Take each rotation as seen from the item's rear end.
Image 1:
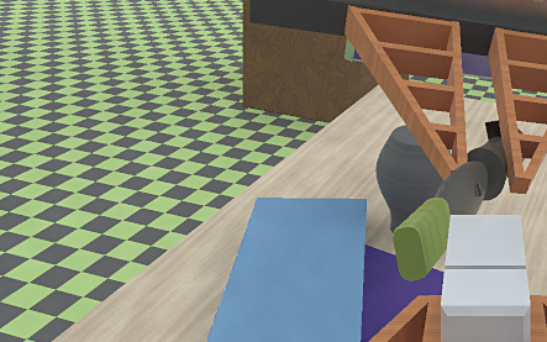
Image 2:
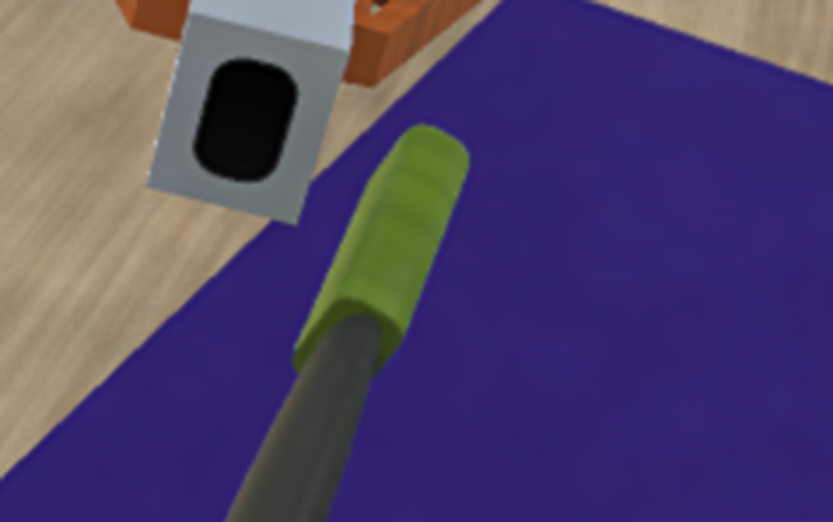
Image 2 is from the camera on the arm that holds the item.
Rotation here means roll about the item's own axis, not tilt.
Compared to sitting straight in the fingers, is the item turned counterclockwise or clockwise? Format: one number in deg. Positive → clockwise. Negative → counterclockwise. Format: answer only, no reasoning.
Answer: 20.7
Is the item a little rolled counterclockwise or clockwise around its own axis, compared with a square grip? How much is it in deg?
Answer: 20.7° clockwise
